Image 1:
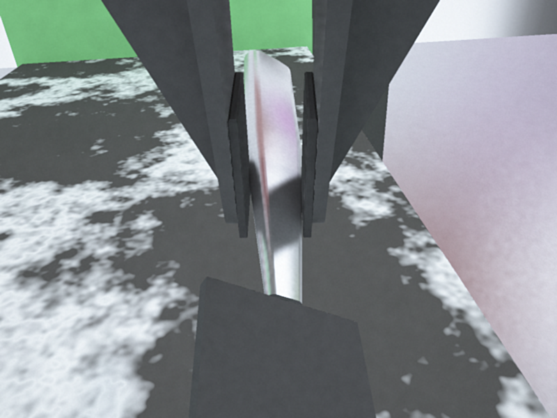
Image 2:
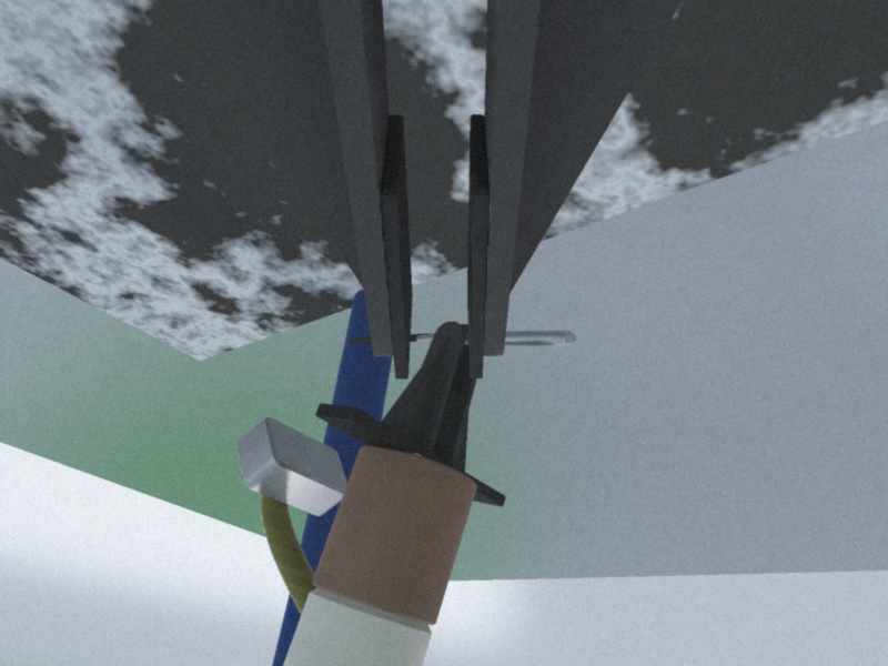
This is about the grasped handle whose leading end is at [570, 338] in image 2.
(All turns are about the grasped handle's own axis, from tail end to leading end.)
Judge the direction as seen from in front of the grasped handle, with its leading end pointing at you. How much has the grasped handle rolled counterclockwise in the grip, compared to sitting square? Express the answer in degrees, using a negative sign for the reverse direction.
+31

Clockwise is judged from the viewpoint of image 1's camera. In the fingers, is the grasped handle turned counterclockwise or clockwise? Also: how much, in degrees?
clockwise, 31°

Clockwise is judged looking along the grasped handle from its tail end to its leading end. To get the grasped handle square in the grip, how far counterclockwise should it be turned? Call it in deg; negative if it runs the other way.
+31

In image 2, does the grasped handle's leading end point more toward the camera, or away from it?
toward

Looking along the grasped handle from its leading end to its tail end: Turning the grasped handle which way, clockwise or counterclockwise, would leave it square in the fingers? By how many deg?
clockwise, 31°
